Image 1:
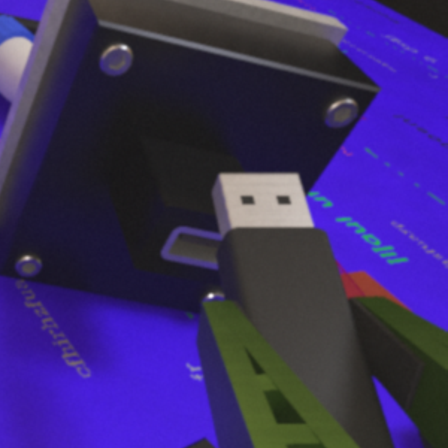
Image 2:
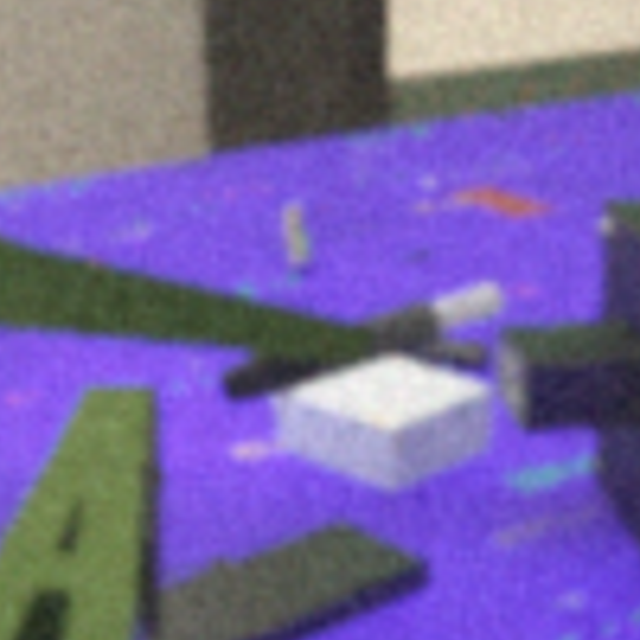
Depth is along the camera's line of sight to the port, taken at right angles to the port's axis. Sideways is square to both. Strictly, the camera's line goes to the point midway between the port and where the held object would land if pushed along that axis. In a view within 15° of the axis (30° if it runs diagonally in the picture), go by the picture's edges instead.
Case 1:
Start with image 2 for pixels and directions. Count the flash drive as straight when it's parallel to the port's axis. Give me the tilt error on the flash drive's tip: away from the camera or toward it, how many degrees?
Toward the camera, 5°

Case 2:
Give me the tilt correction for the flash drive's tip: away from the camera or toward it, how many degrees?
Away from the camera, 5°

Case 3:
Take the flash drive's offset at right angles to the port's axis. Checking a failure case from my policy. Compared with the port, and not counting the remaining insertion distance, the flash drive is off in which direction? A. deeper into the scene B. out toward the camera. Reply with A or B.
B

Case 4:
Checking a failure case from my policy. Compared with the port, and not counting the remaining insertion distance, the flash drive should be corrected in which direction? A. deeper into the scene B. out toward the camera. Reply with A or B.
A

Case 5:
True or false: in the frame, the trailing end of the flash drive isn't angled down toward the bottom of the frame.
False

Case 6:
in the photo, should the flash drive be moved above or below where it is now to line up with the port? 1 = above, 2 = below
2

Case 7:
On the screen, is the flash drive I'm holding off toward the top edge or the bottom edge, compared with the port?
top
